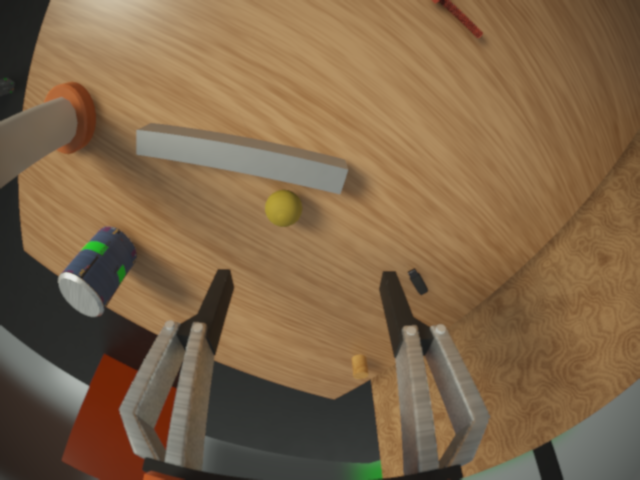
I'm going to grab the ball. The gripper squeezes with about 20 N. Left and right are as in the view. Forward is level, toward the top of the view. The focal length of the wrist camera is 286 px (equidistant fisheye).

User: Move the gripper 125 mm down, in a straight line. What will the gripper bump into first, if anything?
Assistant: Nothing
